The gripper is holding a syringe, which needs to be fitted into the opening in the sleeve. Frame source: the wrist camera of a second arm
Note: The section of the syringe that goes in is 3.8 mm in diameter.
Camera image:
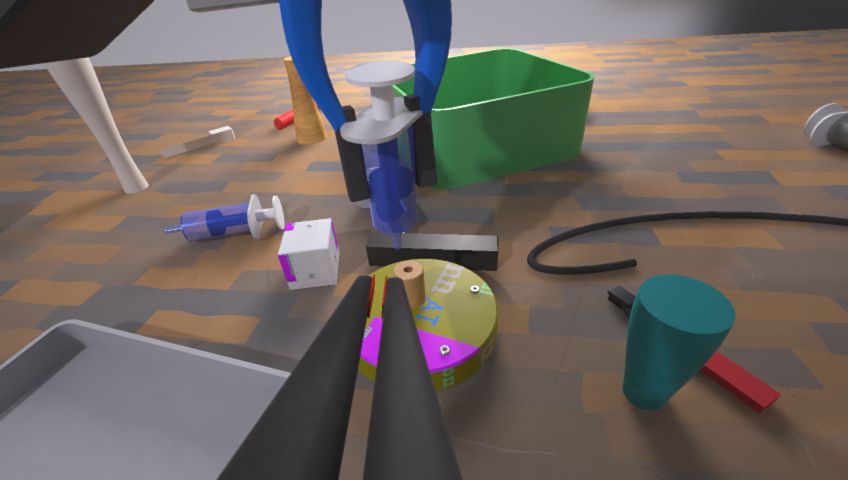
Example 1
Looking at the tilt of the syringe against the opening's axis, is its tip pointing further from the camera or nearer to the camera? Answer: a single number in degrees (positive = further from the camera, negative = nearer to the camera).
3
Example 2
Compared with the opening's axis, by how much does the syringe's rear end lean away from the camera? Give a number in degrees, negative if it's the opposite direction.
-3
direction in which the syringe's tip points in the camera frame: [0.06, 0.77, 0.64]
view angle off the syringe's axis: 51°
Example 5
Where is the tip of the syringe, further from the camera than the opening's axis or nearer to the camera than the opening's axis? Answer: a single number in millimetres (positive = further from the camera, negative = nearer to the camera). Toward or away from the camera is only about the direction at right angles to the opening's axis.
3
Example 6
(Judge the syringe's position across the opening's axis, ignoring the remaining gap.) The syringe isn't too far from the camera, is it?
Yes, it is.
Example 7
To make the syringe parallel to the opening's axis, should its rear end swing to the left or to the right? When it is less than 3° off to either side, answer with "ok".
ok
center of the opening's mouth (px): (408,269)
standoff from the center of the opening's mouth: 10 mm
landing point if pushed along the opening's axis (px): (400,265)
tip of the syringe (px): (398,247)
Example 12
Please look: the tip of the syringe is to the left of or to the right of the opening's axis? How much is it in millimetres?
left, 3 mm
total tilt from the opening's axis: 3°
